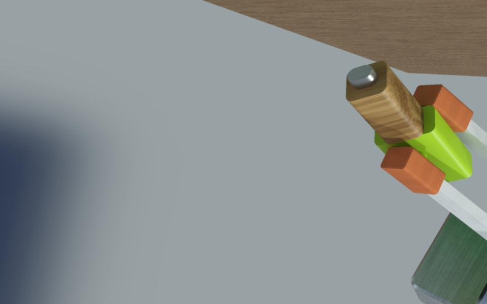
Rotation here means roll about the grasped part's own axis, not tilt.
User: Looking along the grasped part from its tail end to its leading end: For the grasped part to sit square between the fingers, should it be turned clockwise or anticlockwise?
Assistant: anticlockwise
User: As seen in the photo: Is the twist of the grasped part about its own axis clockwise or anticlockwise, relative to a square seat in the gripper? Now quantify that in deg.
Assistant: 26° anticlockwise
